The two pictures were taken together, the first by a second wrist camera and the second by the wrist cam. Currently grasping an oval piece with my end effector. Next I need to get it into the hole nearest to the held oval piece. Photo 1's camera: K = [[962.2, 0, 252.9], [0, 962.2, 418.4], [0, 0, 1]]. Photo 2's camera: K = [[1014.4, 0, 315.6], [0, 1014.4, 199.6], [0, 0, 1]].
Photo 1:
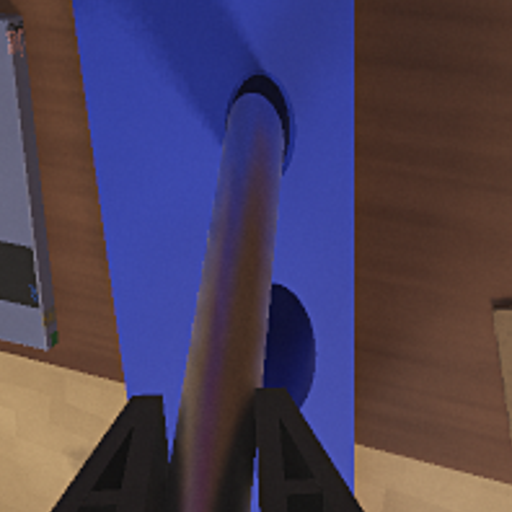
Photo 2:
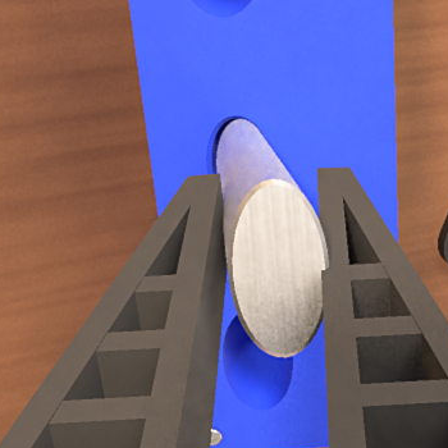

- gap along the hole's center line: 2.9 mm
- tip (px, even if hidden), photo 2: (243, 167)
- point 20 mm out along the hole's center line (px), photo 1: (263, 160)
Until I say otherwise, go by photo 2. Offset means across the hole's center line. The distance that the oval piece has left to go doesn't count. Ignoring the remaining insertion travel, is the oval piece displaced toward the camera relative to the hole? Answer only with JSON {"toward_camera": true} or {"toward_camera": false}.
{"toward_camera": true}
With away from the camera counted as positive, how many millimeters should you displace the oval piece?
1.1 mm
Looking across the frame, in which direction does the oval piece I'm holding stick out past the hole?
To the right.
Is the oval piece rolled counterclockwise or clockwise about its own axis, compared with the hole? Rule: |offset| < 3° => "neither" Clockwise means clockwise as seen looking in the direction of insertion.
neither
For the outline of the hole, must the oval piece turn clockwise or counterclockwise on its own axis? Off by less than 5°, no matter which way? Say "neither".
neither
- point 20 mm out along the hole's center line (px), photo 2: (233, 209)
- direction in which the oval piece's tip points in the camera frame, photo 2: [-0.11, -0.14, 0.98]
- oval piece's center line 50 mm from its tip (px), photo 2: (256, 204)
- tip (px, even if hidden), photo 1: (255, 139)
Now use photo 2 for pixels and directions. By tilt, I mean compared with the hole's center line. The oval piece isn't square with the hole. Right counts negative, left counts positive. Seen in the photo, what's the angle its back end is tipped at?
-3°
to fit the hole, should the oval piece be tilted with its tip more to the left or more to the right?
right
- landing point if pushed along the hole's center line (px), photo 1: (254, 135)
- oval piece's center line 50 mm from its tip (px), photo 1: (231, 321)
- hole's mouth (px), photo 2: (239, 165)
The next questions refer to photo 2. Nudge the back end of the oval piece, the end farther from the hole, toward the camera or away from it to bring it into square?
Away from it
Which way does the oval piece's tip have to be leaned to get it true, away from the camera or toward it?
Toward
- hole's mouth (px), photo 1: (260, 130)
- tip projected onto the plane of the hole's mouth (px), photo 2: (244, 161)
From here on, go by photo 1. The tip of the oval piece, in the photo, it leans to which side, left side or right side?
right
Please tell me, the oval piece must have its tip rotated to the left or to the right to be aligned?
To the left.
